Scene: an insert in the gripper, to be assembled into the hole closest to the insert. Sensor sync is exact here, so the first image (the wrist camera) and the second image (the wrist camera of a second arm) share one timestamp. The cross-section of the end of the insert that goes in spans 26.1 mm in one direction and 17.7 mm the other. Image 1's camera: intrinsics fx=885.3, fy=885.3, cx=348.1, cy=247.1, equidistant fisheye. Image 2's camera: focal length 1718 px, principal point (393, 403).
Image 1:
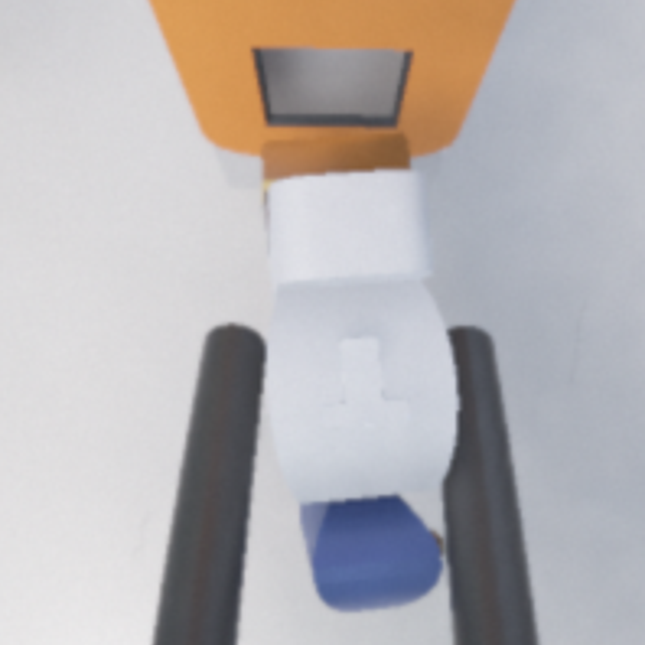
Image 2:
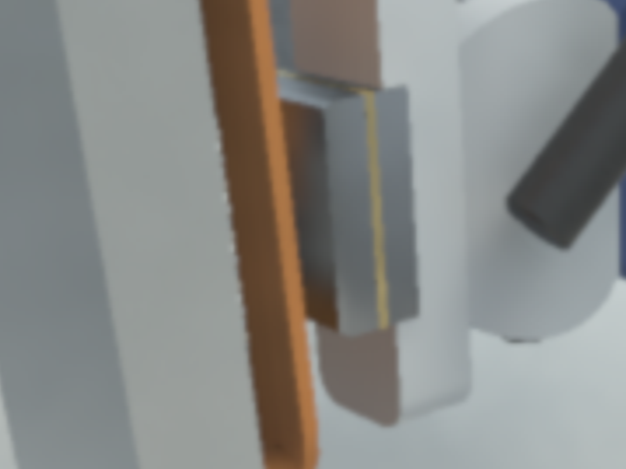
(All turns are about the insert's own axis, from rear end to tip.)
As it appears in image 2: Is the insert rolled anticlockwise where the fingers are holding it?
yes
